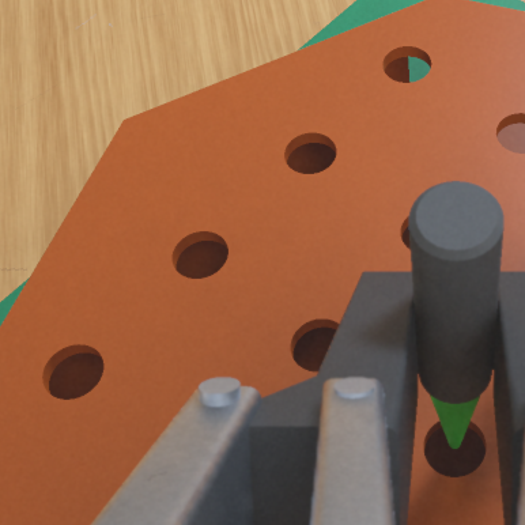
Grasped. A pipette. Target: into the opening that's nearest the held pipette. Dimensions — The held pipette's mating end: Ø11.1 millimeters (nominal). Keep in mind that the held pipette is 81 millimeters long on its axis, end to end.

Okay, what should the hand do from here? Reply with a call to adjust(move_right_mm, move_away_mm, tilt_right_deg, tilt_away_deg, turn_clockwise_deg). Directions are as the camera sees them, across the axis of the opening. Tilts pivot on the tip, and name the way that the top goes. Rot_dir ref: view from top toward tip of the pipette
adjust(0.0, 0.1, 0, 0, 0)
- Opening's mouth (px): x=454, y=446
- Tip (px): x=454, y=443
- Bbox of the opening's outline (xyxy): [423, 416, 486, 477]
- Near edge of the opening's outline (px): x=454, y=477
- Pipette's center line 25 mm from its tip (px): x=455, y=391
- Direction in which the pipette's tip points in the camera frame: [0.00, 0.56, 0.83]
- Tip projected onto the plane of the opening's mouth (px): x=454, y=447
